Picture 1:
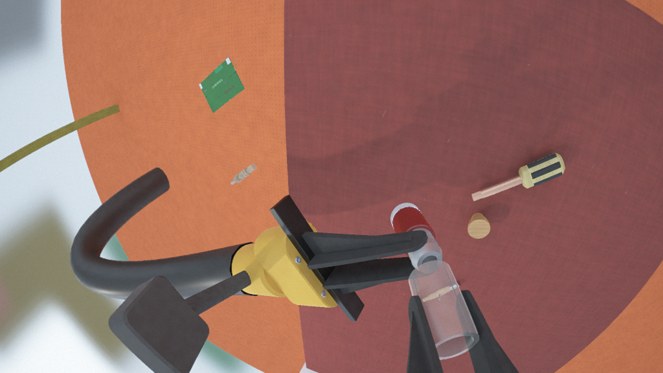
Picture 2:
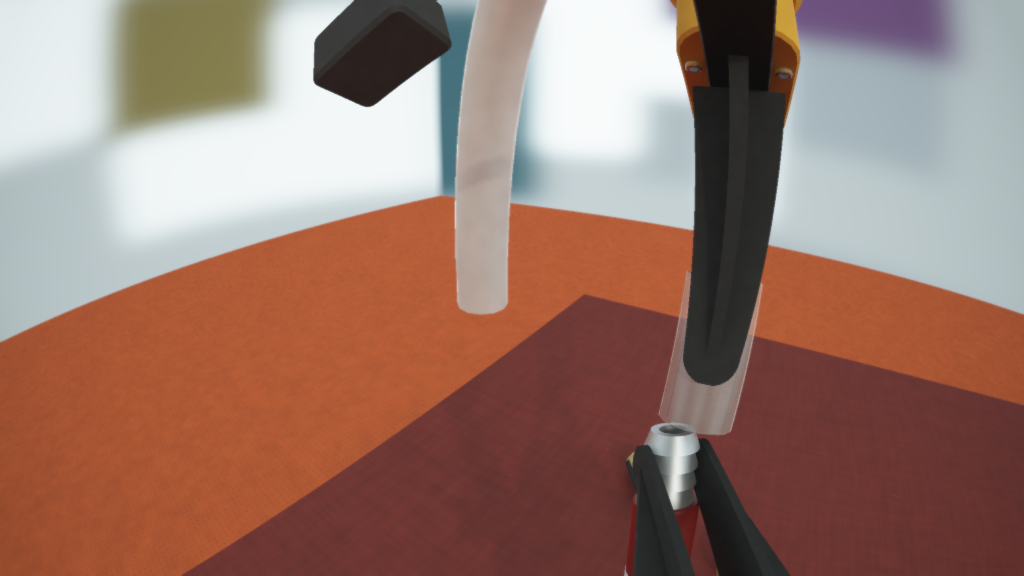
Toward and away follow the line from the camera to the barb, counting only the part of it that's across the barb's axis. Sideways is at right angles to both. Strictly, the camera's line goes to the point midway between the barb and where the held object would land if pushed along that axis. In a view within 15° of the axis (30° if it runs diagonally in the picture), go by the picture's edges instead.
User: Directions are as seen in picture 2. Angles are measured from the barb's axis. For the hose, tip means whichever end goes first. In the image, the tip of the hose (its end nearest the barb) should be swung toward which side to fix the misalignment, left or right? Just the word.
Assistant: right

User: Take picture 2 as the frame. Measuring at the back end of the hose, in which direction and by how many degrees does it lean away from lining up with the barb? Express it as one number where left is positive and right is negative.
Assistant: -11°

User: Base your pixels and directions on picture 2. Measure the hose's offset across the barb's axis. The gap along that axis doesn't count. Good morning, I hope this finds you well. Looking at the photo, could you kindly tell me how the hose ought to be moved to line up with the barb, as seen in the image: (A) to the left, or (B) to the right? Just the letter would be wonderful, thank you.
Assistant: A
